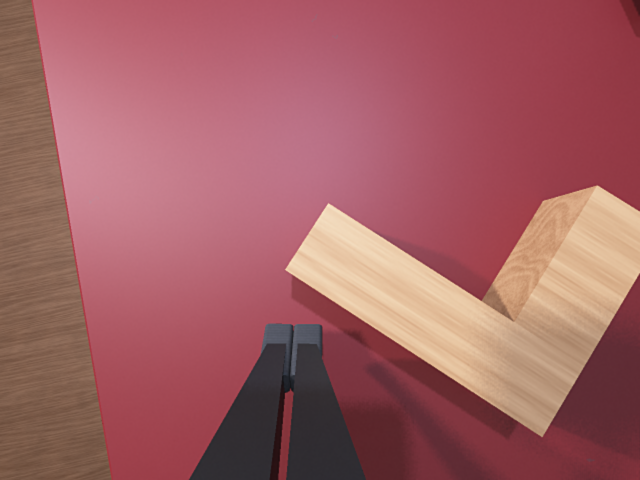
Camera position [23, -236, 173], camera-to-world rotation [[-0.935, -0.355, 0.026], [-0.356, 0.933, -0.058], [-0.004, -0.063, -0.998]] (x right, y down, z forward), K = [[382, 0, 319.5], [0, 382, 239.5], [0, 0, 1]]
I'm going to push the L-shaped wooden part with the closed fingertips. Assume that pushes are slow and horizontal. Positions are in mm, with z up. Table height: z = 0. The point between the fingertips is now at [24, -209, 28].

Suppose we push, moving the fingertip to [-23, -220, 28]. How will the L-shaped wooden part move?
It slides along with almost no turn.
